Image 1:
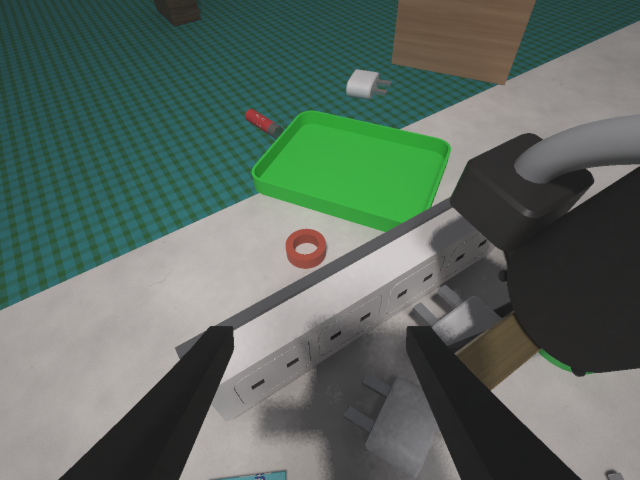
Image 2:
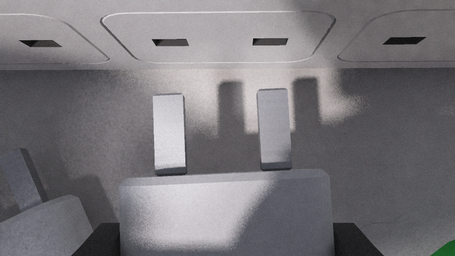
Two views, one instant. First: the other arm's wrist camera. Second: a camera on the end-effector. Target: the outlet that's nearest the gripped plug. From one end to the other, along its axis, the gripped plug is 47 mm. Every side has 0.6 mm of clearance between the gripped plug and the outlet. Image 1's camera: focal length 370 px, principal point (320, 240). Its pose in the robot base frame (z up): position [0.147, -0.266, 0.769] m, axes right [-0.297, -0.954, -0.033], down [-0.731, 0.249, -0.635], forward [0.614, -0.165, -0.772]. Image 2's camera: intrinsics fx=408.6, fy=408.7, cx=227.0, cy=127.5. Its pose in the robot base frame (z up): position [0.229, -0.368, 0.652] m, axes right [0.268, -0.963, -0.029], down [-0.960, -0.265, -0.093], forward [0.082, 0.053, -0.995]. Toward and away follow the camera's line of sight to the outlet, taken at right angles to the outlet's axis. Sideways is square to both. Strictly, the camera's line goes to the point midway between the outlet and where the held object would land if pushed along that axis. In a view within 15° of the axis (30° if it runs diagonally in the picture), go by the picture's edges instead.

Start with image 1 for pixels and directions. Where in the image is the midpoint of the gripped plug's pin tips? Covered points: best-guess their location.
(428, 297)
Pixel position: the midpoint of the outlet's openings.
(415, 285)
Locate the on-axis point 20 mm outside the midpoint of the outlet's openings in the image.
(437, 308)
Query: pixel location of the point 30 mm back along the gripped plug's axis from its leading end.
(466, 332)
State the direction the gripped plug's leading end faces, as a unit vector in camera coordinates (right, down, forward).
[-0.58, -0.61, 0.53]
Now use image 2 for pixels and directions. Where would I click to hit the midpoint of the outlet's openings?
(220, 42)
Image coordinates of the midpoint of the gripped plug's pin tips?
(220, 92)
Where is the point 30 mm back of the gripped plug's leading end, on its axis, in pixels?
(226, 234)
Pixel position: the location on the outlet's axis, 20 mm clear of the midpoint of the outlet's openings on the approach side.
(219, 132)
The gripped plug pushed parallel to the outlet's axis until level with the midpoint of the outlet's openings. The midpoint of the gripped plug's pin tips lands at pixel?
(220, 39)
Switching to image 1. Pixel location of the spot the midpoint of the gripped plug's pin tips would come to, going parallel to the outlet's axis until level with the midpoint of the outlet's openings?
(415, 284)
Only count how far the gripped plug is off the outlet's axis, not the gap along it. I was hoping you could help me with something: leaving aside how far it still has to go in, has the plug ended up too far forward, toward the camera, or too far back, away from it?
forward
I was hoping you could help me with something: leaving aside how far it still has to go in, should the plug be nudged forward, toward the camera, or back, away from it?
back
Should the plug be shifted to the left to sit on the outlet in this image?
Yes
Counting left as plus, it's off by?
-1.0 mm
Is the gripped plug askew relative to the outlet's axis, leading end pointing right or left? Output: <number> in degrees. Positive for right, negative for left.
-2.5
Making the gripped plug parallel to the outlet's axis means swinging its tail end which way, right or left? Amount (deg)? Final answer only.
left, 2.5°
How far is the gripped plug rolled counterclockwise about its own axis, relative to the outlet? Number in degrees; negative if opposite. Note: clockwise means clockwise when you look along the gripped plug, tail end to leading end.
-1.7
